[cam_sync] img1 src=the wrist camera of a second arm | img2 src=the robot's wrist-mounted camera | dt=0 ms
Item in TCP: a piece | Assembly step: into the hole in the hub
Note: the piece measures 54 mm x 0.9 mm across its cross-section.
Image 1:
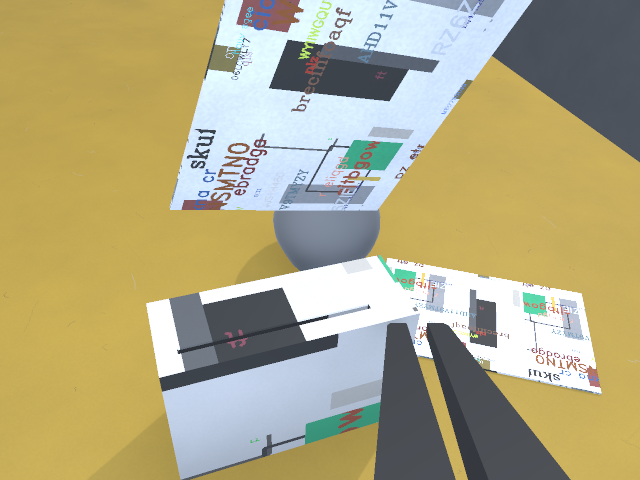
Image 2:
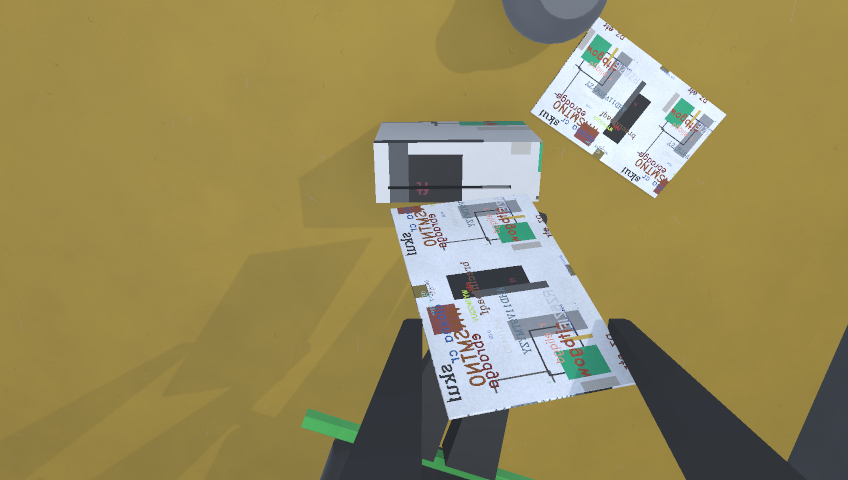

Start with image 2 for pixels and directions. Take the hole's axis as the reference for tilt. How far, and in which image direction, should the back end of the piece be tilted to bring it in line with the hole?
9° to the left

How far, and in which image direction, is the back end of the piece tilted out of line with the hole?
9° to the right

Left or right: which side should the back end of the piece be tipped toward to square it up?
Left

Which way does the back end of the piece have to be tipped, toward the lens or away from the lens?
Toward the lens

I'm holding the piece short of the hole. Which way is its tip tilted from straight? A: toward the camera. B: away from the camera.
A

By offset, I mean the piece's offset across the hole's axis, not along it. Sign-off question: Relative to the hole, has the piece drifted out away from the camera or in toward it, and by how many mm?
In toward the camera, 4.8 mm

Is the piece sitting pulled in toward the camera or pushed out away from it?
Pulled in toward the camera, 4.8 mm.

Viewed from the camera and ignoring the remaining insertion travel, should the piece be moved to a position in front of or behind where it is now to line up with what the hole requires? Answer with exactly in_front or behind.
behind

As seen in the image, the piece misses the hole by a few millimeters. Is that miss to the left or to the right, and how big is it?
To the right, 3.4 mm

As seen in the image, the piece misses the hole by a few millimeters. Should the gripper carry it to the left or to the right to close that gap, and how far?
To the left, 3.4 mm

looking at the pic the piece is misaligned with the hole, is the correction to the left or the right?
to the left
